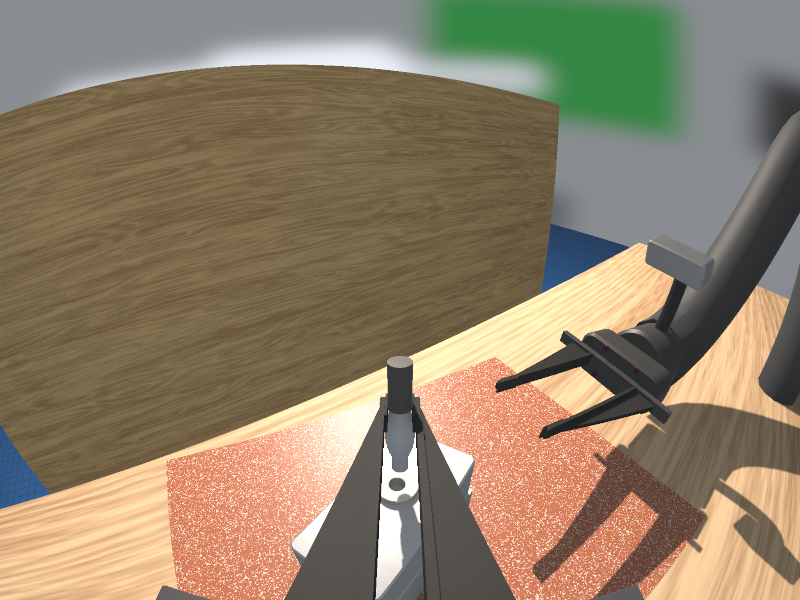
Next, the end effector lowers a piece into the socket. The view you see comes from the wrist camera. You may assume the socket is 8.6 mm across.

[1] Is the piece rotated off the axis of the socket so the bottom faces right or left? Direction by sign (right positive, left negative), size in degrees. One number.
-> 0

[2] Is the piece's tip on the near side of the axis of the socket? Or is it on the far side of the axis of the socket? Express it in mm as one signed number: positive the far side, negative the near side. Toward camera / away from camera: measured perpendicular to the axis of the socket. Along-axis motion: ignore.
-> 2.7

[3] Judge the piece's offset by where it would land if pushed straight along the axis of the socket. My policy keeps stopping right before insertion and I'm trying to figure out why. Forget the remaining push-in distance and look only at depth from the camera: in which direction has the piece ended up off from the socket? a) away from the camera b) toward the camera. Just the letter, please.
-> a

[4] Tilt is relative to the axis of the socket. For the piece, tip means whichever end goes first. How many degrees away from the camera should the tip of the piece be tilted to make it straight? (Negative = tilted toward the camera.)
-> 8°

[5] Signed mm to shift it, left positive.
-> 1.6 mm

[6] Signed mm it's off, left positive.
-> -1.6 mm
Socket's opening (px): [397, 484]
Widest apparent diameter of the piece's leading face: 16 px
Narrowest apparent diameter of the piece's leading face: 11 px
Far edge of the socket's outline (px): [397, 477]
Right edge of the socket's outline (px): [405, 484]
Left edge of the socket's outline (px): [388, 484]
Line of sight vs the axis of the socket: 35 deg
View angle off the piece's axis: 46 deg
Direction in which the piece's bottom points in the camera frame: [0.00, 0.95, 0.31]
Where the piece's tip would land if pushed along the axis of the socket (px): [400, 480]
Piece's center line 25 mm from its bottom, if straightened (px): [399, 433]
